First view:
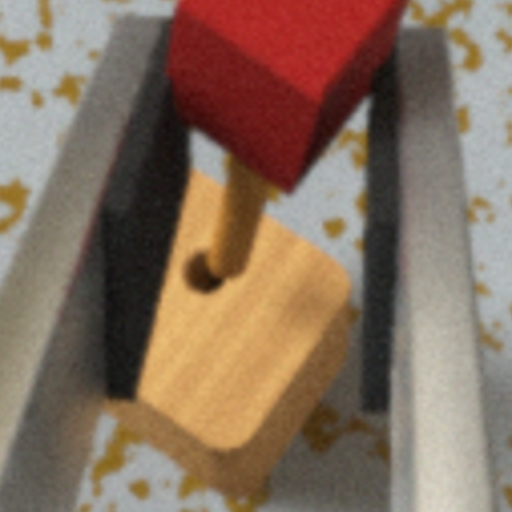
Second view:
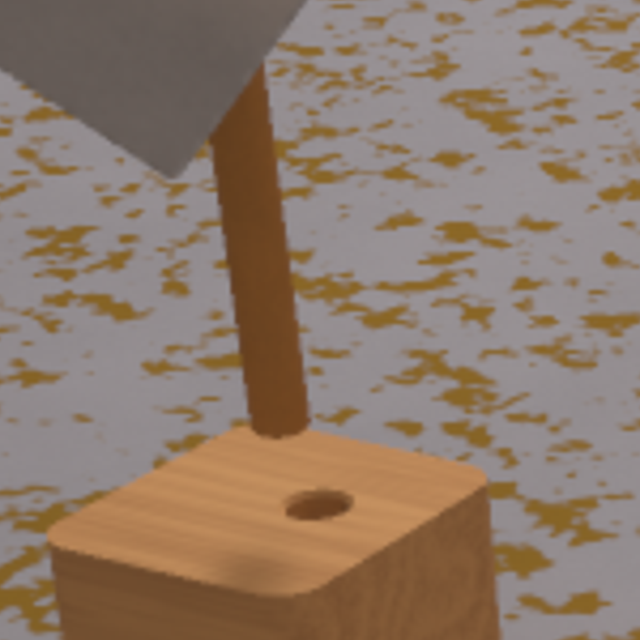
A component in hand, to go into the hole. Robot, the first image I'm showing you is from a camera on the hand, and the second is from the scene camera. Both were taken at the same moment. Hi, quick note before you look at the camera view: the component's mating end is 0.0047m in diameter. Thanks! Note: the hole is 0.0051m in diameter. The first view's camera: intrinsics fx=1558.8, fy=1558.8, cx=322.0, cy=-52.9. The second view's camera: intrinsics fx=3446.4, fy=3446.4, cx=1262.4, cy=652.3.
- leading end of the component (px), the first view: [228, 259]
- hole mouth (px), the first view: [207, 271]
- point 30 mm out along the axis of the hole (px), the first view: [188, 167]
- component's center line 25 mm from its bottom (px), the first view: [251, 171]
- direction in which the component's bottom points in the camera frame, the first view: [-0.14, 0.52, 0.84]
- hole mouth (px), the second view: [316, 504]
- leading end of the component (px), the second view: [280, 423]
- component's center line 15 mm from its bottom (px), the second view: [257, 255]
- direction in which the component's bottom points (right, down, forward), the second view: [-0.05, 0.82, 0.57]
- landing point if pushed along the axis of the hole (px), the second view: [291, 521]
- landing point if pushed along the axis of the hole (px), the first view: [232, 286]
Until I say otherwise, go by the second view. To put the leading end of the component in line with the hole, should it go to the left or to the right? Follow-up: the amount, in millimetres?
2 mm right
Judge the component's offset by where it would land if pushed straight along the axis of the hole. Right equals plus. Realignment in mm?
2 mm
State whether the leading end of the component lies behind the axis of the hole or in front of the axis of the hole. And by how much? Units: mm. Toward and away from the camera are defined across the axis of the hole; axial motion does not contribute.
3 mm in front
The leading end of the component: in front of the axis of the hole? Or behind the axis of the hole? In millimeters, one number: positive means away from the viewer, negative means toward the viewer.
-3
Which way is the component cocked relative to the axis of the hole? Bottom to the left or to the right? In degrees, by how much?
1.1° right
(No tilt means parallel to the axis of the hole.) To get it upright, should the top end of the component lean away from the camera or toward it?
away
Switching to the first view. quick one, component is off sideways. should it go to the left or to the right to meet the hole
to the left
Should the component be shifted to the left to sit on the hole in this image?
Yes
